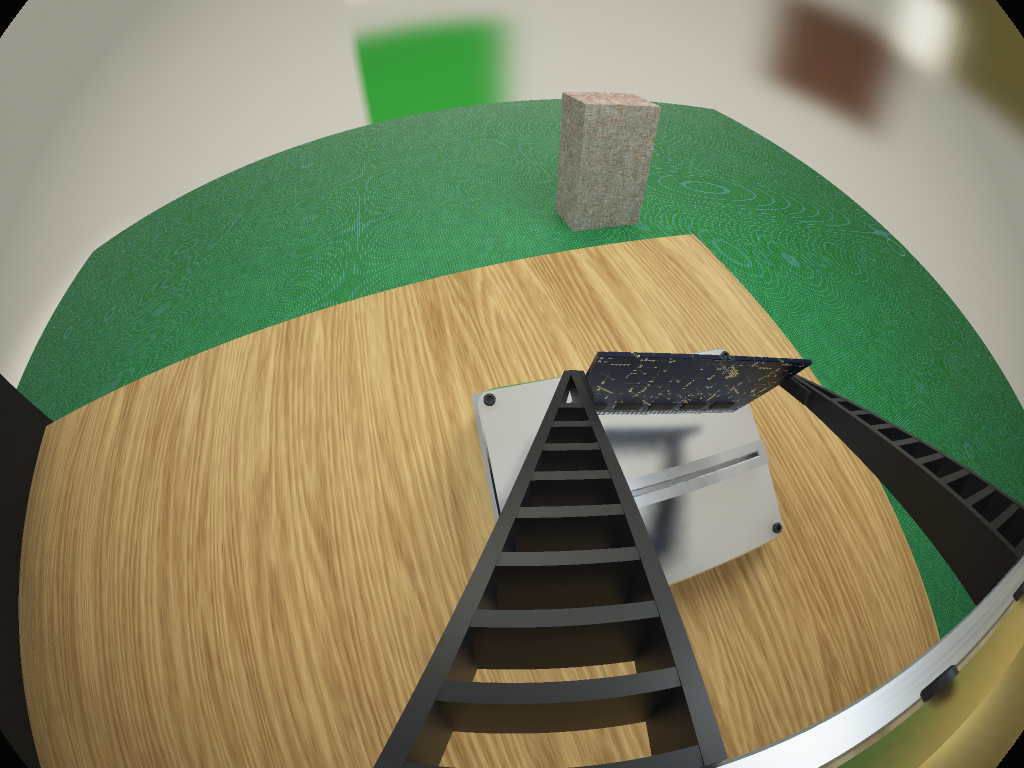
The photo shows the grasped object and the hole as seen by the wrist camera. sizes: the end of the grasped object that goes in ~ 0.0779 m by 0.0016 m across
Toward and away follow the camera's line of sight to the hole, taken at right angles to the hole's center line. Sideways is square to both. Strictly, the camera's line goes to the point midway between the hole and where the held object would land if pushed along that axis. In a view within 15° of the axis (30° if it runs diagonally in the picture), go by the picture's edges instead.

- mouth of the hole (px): (693, 475)
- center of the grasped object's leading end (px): (656, 412)
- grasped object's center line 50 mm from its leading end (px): (713, 365)
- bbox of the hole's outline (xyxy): [615, 452, 757, 500]
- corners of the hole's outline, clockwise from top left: (615, 496), (756, 452), (757, 456), (616, 500)
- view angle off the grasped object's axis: 27.6°
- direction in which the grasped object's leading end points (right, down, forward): [-0.02, 0.35, 0.94]
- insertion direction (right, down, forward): [-0.04, 0.36, 0.93]
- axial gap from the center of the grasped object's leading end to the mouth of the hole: 7.1 mm
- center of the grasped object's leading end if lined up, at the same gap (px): (701, 473)
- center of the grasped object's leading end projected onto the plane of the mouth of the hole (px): (650, 417)
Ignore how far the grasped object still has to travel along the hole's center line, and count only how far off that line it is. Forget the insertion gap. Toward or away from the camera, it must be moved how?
Away from the camera
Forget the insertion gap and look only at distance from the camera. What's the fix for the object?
Move it away from the camera.
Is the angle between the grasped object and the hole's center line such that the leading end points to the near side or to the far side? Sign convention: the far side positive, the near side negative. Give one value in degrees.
+1.0
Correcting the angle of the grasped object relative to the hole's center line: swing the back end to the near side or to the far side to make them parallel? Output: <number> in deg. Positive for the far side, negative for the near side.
+1.0
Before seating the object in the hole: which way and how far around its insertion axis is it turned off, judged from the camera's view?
clockwise 11.4°
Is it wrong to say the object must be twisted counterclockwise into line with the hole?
No
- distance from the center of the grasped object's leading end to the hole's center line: 32.7 mm
